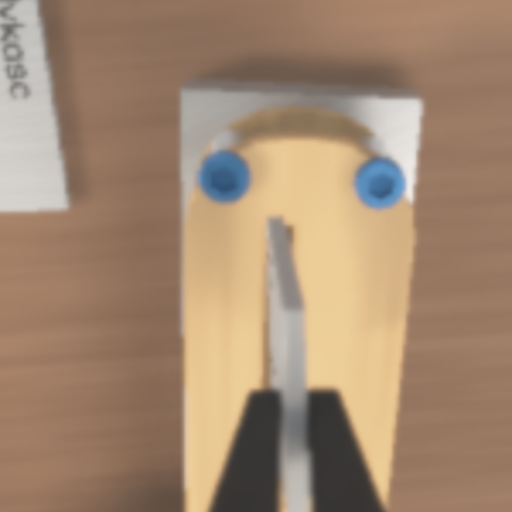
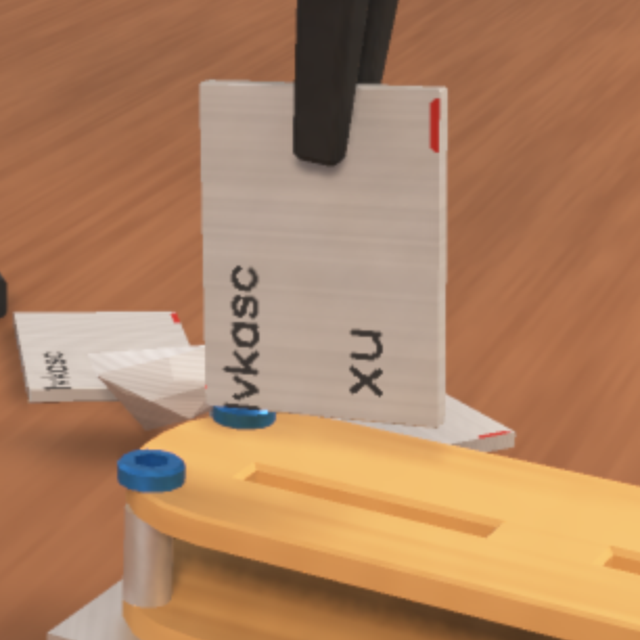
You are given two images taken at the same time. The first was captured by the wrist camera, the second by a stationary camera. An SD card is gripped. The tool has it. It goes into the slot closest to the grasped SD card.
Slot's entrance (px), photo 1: (277, 312)
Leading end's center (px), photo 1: (277, 305)
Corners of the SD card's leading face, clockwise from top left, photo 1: (266, 215), (283, 215), (287, 388), (271, 389)
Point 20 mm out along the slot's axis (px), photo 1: (276, 389)
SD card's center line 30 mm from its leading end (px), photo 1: (295, 416)
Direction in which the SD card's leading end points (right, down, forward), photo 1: [-0.11, -0.32, 0.94]
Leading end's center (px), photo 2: (322, 414)
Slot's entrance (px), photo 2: (365, 498)
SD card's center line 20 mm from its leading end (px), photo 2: (321, 211)
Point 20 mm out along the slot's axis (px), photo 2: (379, 303)
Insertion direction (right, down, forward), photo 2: [-0.02, 0.94, 0.35]
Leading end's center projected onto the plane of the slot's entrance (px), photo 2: (318, 487)
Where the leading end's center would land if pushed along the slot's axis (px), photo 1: (277, 280)
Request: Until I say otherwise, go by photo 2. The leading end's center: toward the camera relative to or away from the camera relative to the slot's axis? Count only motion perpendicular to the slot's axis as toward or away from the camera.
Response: Away
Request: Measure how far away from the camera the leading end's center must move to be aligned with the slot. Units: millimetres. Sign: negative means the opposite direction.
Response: -1.9
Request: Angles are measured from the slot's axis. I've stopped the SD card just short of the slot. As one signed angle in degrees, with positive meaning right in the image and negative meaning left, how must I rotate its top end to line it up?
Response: 4°
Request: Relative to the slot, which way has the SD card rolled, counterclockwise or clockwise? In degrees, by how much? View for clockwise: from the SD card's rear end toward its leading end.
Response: Counterclockwise, 3°
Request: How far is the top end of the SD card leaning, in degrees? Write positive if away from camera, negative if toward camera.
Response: +5°
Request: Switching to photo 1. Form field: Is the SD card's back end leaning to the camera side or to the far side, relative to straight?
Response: The back end leans 5° to the camera side.
